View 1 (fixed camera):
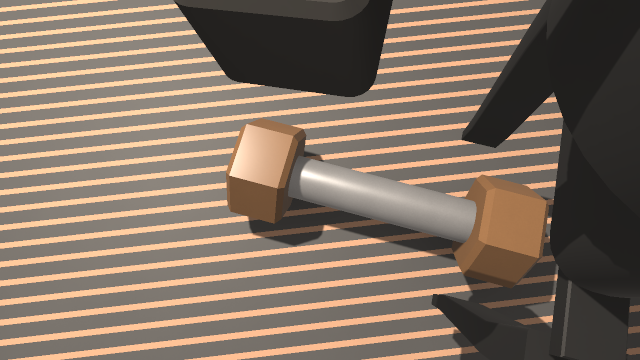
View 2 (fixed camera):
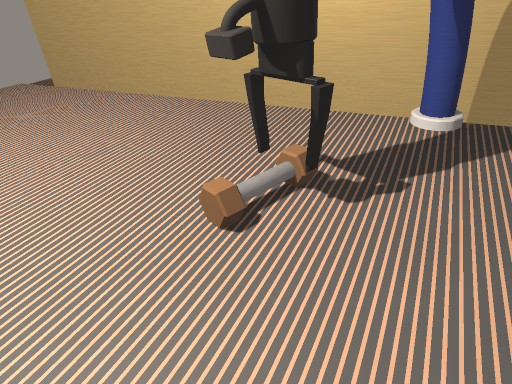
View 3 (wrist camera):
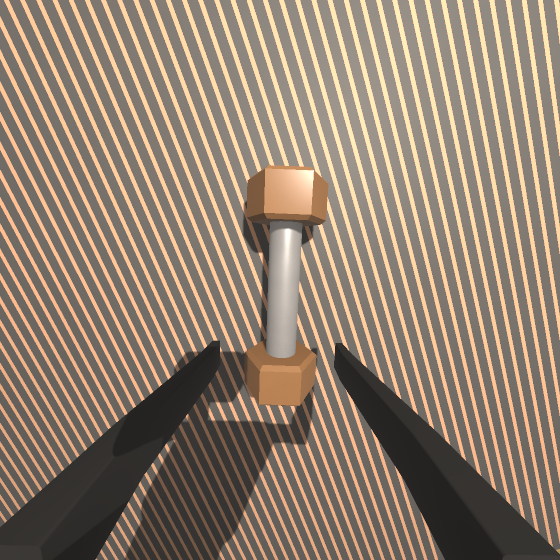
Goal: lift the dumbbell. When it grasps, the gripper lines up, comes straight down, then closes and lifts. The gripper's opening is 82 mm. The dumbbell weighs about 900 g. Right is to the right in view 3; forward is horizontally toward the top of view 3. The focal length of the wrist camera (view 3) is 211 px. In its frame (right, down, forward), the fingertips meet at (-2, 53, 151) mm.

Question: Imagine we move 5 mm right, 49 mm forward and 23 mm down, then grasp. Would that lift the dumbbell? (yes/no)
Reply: yes
